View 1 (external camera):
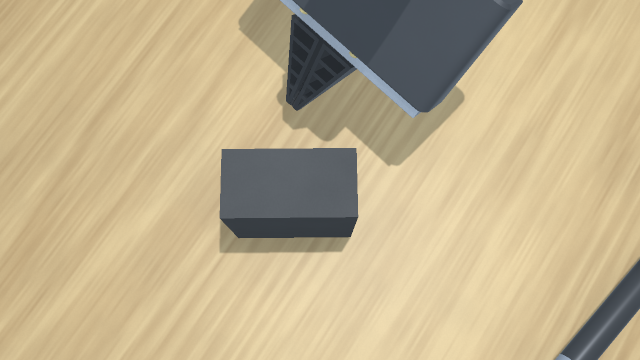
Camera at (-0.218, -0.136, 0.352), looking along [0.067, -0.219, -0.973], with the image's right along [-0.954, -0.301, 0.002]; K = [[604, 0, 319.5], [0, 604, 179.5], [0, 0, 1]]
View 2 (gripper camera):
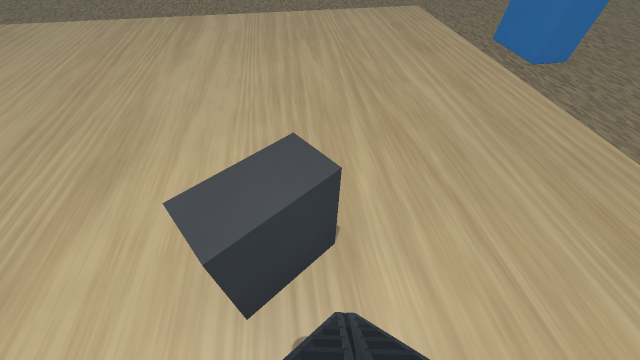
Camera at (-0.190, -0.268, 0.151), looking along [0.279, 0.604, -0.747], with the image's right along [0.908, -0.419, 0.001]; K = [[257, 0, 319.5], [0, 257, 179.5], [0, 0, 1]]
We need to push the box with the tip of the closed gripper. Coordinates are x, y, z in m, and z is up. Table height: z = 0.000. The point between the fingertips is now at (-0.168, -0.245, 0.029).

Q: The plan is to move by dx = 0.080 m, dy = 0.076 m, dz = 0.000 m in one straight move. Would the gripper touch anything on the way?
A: Yes.

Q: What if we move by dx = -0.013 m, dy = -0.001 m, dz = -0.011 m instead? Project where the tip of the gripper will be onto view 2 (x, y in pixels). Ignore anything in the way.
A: (319, 340)

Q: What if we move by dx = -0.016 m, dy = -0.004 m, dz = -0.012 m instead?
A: (315, 349)

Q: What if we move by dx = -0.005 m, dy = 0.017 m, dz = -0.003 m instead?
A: (318, 287)

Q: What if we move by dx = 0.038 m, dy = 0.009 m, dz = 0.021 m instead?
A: (415, 244)
